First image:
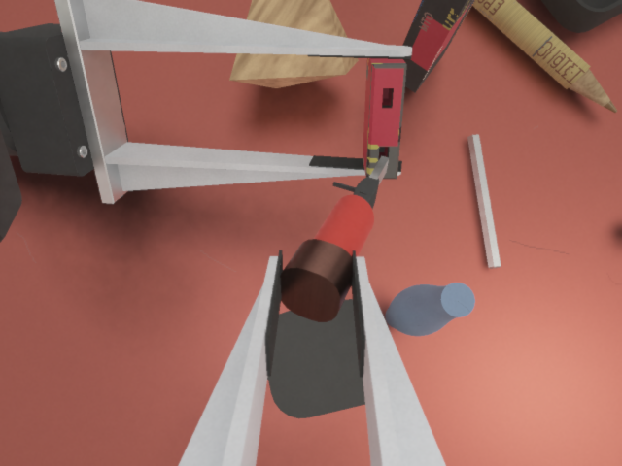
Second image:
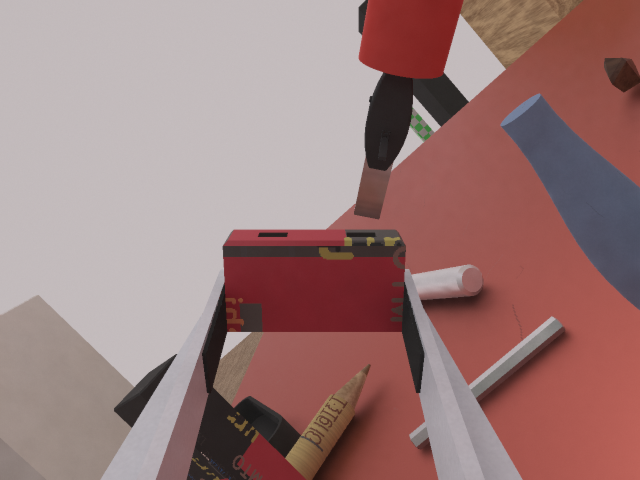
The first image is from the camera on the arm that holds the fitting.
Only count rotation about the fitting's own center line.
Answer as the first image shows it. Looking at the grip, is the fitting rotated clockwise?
yes

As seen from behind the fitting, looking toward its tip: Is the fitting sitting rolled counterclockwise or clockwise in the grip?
clockwise

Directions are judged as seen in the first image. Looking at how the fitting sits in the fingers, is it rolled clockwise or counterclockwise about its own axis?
clockwise

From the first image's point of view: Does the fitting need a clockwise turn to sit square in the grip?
no
